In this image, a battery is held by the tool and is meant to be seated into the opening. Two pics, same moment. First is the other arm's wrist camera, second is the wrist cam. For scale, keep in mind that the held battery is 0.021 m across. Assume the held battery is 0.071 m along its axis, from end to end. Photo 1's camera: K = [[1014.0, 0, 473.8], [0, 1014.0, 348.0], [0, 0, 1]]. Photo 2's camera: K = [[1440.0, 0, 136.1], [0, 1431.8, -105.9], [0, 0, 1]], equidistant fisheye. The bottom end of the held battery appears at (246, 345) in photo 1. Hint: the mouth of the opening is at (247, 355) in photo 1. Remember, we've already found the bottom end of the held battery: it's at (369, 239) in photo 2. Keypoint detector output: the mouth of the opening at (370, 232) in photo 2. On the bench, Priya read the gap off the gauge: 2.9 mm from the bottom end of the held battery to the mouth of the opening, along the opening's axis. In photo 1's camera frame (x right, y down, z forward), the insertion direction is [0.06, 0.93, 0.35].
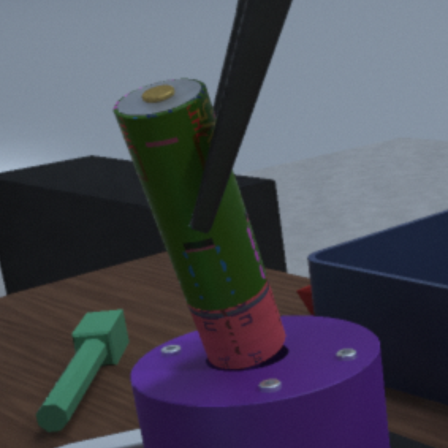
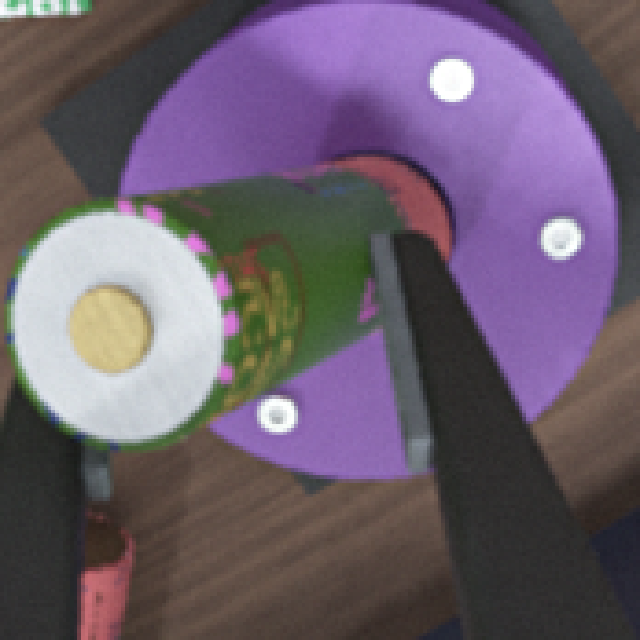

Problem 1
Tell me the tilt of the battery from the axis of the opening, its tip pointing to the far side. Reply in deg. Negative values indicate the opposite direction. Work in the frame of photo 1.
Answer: 14
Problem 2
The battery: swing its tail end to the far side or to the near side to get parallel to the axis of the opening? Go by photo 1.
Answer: Far side
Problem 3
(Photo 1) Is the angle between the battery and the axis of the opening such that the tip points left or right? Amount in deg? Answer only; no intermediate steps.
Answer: Right, 9 deg
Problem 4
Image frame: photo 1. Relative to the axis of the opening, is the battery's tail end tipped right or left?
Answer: Left
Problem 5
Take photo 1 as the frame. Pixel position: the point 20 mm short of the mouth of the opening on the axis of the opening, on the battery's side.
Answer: (236, 283)
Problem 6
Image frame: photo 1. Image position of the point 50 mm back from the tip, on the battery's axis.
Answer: (187, 176)
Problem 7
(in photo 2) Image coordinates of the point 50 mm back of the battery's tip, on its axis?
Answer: (212, 295)
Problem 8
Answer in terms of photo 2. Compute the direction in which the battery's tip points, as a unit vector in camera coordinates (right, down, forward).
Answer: [0.44, 0.12, 0.89]
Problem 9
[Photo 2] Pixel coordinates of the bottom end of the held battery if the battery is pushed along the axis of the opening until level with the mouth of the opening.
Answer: (370, 233)
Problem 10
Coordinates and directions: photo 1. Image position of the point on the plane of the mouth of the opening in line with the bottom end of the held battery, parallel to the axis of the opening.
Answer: (248, 355)
